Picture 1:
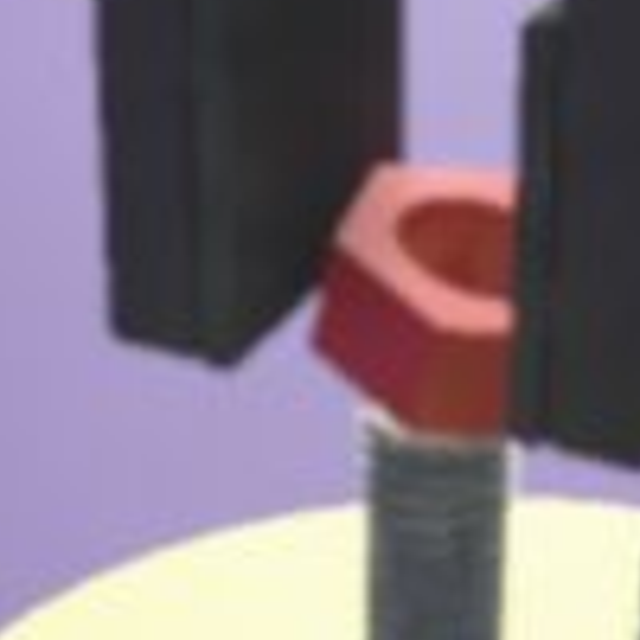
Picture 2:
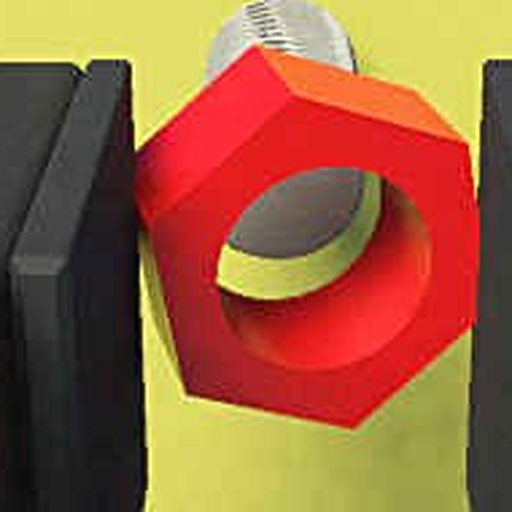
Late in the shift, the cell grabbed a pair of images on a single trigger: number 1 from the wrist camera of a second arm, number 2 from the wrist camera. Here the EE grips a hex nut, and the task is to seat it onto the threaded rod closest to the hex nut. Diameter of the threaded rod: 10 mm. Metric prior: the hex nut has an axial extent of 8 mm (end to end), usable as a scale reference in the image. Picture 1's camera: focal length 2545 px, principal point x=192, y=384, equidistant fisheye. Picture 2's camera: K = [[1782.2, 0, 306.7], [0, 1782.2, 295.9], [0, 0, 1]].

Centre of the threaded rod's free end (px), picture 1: x=440, y=407
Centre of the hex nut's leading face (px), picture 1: x=446, y=356
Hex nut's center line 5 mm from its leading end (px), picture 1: x=467, y=293
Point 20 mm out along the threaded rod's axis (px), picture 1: x=446, y=116
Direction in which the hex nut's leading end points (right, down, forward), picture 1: [-0.19, 0.77, 0.62]
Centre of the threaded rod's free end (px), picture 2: x=277, y=181
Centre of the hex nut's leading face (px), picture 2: x=282, y=205
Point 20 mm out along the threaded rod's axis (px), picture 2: x=270, y=337
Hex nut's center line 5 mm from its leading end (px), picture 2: x=307, y=242
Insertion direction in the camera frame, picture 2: [0.00, -0.41, 0.91]
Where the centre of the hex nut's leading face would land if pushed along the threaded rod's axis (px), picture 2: x=283, y=180
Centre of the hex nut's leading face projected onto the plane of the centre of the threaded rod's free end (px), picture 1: x=445, y=408
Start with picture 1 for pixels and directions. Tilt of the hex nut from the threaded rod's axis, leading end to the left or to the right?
Left
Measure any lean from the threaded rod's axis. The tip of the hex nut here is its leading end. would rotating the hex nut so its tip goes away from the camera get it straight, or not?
no
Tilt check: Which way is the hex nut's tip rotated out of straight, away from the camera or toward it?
The tip is rotated 8° away from the camera.
